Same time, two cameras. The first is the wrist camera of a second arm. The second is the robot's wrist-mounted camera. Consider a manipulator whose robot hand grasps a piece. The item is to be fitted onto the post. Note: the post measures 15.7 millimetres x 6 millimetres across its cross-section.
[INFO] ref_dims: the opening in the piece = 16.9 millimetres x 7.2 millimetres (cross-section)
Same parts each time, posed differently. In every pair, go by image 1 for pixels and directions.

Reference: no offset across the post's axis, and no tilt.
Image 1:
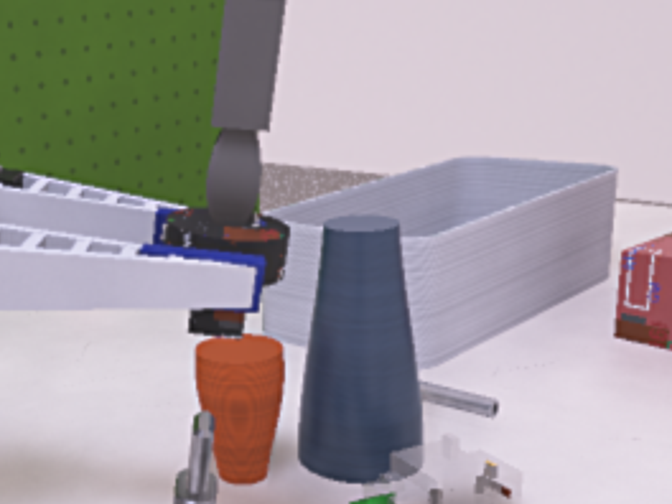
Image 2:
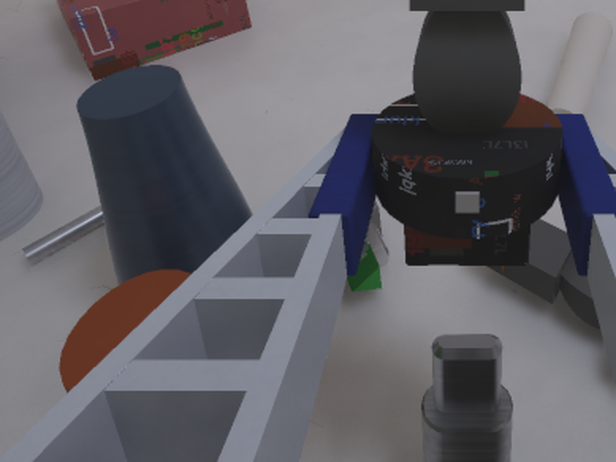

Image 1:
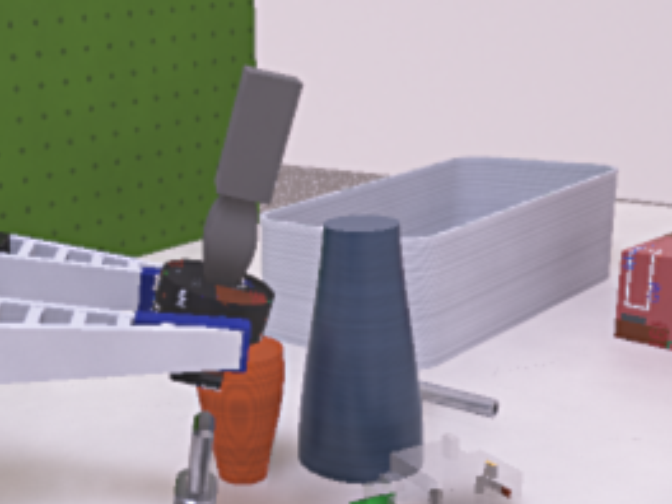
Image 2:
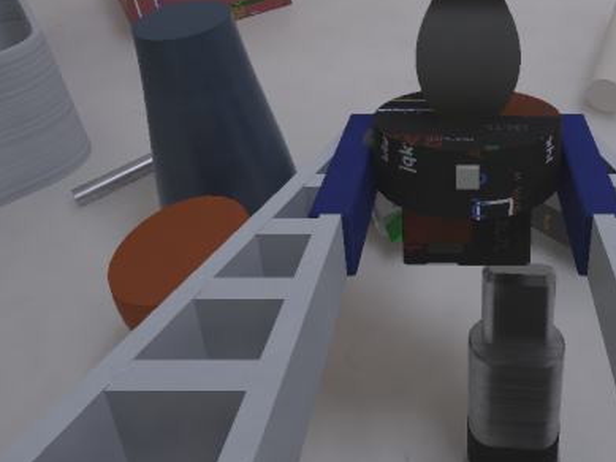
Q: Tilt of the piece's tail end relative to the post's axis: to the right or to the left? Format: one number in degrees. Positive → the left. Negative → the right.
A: -8

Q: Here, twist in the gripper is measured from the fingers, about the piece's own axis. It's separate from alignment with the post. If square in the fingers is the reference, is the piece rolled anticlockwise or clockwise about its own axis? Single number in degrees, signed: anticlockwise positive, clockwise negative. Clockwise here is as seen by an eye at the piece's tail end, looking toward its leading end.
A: 0

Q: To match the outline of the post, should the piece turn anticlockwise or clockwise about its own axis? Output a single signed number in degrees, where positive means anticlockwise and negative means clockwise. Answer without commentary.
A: -4

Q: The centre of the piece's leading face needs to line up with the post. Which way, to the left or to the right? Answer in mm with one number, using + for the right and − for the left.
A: 4

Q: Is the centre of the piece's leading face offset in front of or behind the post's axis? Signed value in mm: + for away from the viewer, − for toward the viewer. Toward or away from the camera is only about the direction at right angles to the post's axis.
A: 11
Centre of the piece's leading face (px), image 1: (194, 370)
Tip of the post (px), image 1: (204, 420)

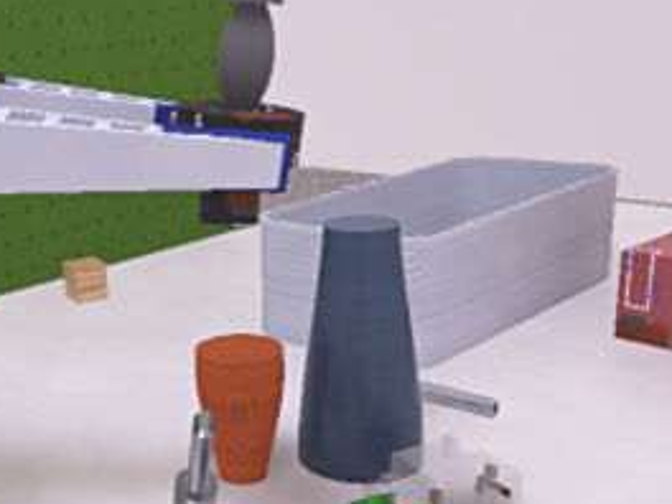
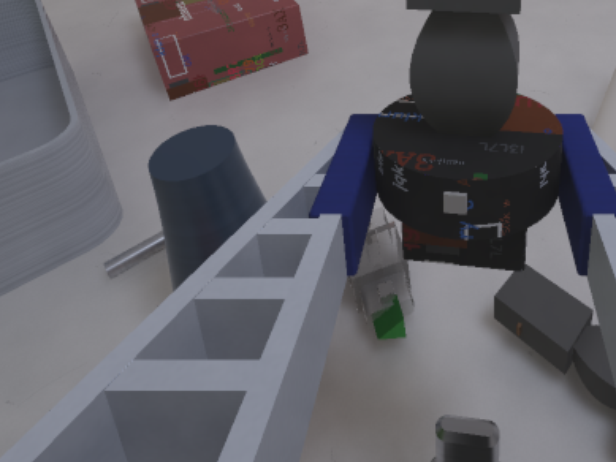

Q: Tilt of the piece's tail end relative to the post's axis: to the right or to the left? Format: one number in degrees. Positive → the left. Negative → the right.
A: 0

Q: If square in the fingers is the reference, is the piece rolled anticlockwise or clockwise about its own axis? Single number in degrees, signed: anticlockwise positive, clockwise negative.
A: -7

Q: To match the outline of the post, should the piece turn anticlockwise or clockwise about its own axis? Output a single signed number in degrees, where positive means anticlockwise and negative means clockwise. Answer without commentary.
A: 0

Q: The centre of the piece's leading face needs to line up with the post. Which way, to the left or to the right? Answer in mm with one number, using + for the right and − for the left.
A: 0

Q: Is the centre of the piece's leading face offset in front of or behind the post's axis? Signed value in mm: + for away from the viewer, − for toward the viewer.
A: 0
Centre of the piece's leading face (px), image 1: (227, 215)
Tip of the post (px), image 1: (204, 420)

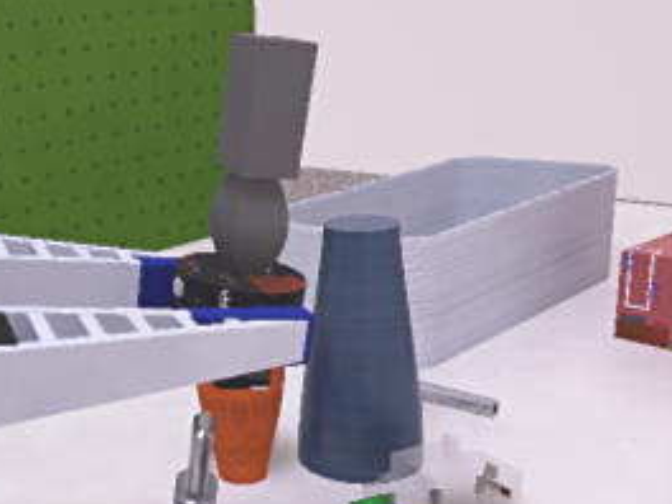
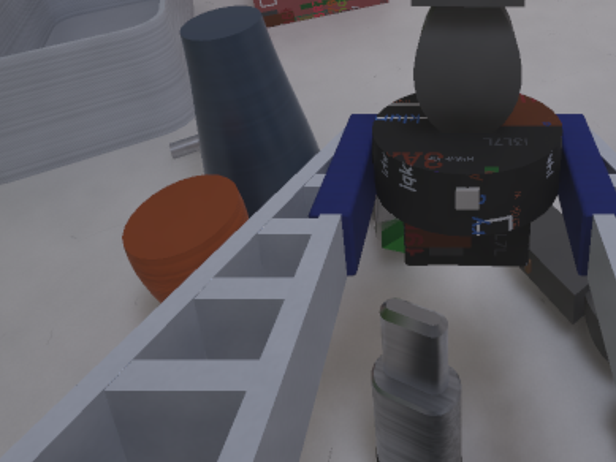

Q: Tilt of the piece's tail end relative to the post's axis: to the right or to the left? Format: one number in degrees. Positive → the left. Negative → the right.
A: -1

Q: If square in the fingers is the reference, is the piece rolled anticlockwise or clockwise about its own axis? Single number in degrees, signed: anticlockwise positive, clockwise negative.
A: 0

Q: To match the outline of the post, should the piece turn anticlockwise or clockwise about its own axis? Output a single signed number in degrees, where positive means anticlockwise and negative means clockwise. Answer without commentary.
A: -22

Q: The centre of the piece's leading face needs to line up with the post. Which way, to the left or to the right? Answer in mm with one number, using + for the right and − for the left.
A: -4

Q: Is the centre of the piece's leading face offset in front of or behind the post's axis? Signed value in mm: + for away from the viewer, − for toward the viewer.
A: -11
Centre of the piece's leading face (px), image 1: (227, 371)
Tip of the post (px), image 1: (204, 420)
